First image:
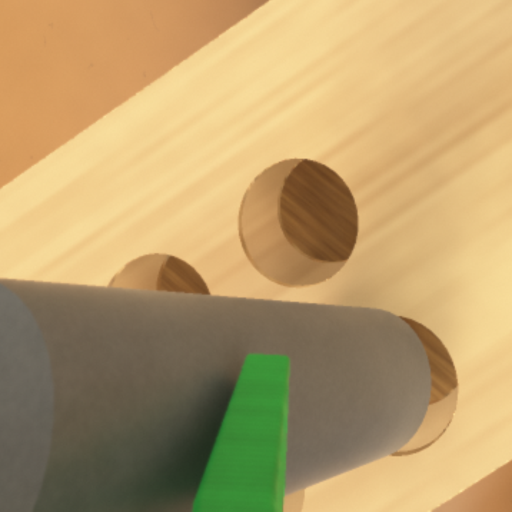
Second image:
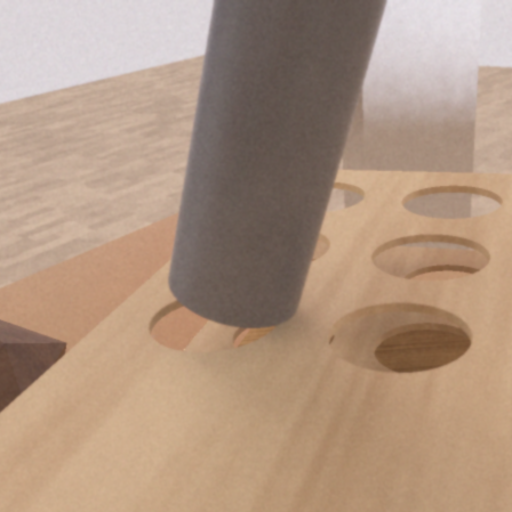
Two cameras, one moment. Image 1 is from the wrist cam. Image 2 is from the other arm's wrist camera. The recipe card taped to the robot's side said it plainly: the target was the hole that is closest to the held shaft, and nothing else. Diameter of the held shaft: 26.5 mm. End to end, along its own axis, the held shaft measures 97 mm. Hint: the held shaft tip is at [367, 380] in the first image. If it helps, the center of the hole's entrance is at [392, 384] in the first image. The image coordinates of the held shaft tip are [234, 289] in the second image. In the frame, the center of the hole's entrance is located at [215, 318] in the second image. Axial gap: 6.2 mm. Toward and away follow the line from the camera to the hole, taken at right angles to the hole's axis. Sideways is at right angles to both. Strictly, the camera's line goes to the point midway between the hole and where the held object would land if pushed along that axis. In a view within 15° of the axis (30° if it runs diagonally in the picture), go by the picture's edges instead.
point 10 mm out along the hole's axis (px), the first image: [382, 404]
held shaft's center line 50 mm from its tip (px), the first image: [229, 400]
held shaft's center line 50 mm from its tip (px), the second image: [293, 30]
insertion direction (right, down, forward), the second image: [0.07, 0.86, 0.50]
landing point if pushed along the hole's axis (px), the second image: [238, 316]
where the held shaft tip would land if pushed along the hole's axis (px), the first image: [374, 369]
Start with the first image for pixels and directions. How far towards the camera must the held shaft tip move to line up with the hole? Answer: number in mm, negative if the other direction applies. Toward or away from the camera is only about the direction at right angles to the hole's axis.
-0.4
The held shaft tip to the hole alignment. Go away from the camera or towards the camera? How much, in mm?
away, 0.4 mm
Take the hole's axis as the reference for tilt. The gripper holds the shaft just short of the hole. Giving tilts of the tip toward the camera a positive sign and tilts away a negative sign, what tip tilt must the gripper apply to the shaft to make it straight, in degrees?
+8°
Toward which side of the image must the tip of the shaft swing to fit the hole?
Left
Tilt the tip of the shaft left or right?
Left
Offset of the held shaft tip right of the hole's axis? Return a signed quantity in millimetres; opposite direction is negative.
-4.7
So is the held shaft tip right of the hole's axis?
no
